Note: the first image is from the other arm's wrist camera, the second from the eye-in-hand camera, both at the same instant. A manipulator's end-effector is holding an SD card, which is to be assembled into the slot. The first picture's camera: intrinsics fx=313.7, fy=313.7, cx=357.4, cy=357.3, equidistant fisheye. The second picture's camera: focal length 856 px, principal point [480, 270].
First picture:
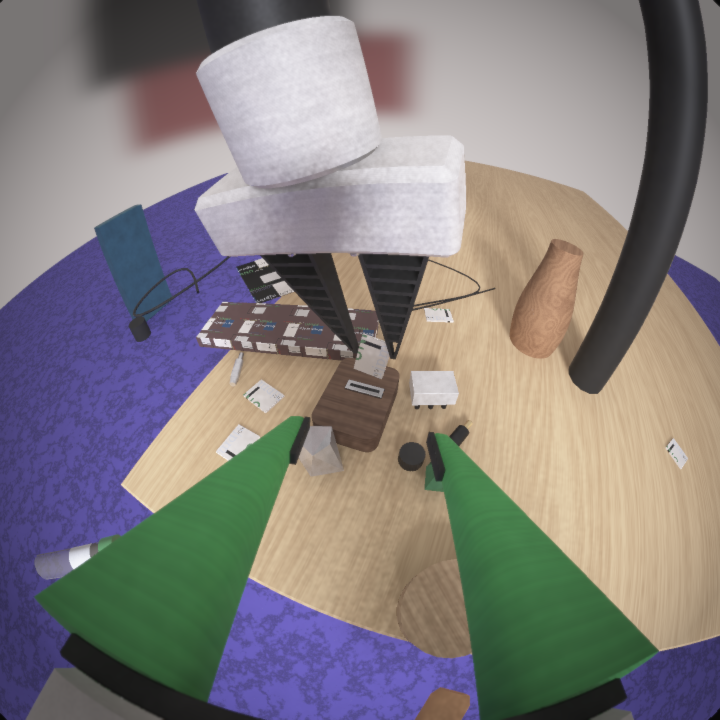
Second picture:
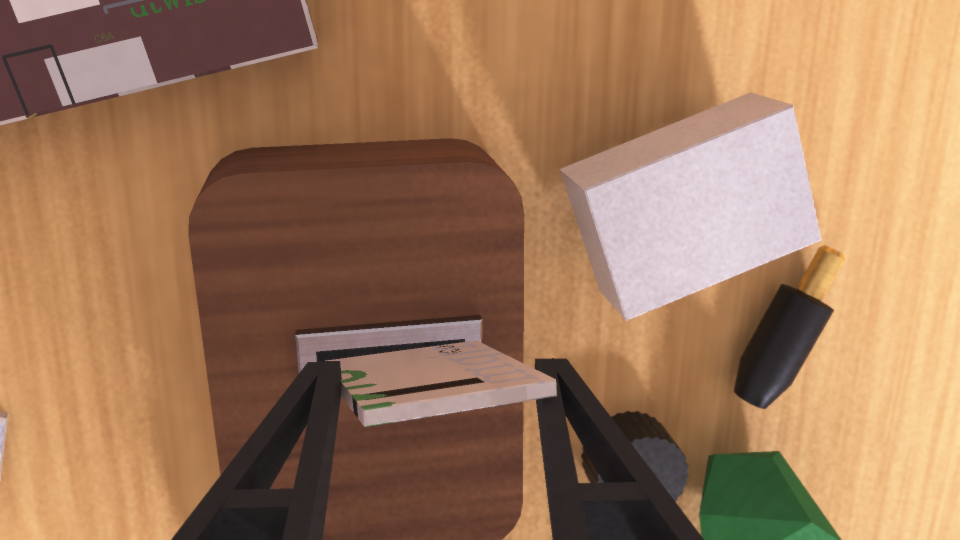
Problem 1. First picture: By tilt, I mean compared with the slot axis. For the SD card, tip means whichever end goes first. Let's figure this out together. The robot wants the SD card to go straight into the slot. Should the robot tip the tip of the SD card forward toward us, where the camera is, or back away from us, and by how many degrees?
Back away from us, 11 degrees.
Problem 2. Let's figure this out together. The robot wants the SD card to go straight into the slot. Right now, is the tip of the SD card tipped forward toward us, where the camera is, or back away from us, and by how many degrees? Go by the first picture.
Forward toward us, 11 degrees.
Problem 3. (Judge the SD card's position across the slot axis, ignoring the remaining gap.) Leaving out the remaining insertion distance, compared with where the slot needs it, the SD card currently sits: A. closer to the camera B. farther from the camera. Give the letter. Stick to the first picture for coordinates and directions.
B
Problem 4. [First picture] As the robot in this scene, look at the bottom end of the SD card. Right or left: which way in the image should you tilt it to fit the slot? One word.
right
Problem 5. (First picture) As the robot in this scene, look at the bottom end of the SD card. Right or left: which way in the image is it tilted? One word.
left
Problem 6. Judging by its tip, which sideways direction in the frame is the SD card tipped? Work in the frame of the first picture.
Left
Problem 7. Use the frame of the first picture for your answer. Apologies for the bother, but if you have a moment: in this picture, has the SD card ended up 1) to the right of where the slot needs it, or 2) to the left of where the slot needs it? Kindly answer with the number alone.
1
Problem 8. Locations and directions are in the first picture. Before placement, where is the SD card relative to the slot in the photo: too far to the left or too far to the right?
It's too far to the right.
